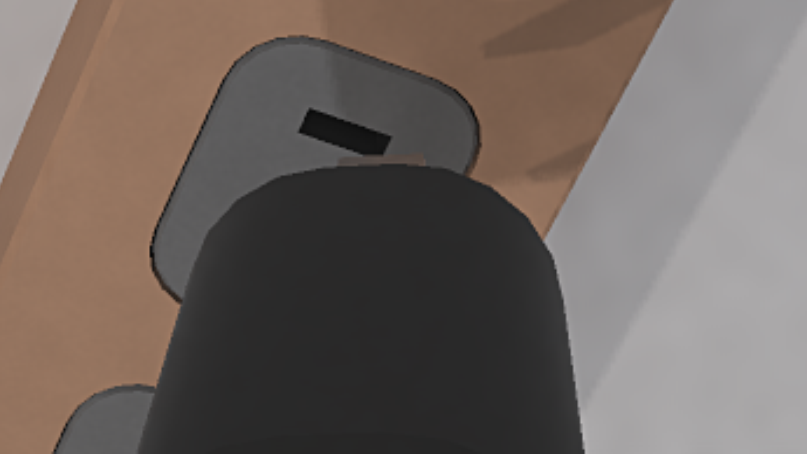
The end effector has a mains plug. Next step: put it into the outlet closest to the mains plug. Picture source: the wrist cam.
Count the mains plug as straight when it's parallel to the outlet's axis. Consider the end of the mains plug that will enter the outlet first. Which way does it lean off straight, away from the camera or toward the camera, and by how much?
Away from the camera, 11°
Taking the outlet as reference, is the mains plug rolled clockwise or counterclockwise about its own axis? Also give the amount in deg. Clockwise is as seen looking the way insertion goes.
28 degrees counterclockwise
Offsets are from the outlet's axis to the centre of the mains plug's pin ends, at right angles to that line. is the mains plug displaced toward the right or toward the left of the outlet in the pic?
toward the right
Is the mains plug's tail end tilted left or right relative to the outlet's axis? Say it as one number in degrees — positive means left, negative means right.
6
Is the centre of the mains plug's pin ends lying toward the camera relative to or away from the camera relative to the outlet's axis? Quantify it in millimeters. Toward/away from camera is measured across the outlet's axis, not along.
2.1 mm toward
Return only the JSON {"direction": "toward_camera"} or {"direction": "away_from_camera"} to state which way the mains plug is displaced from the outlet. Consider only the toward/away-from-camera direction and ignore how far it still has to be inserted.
{"direction": "toward_camera"}
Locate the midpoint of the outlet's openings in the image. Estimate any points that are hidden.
(313, 198)
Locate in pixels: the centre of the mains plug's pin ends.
(388, 243)
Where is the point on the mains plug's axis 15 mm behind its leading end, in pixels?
(382, 339)
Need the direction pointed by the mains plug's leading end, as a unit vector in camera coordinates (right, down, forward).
[0.10, -0.19, 0.98]
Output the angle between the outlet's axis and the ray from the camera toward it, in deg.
33
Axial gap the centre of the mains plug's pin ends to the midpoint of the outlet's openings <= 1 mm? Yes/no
no
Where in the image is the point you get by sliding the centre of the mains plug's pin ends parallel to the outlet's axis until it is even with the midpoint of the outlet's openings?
(376, 168)
